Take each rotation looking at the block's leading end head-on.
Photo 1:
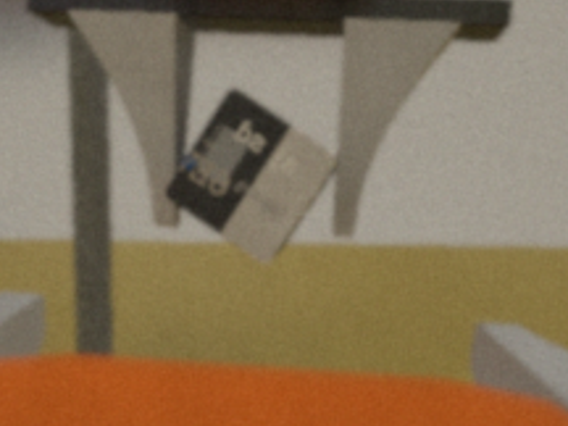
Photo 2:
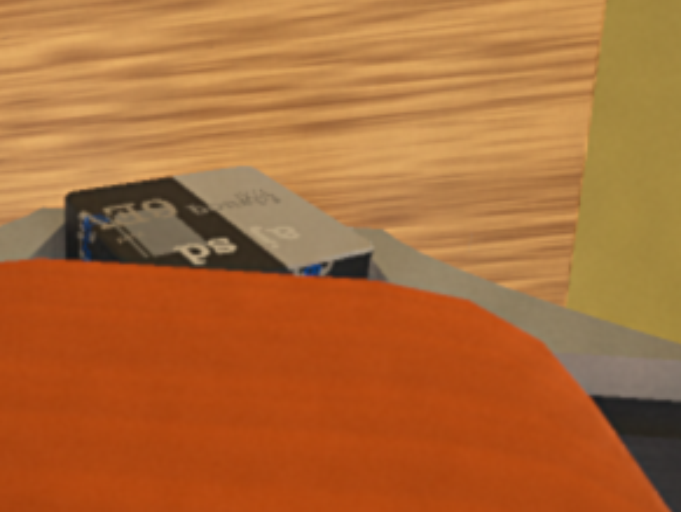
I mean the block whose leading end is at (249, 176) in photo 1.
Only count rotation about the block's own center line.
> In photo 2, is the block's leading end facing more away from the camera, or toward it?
away
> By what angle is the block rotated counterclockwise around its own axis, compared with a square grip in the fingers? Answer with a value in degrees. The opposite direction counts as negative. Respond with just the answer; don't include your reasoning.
-31
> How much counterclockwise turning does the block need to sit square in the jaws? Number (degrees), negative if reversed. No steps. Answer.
+31
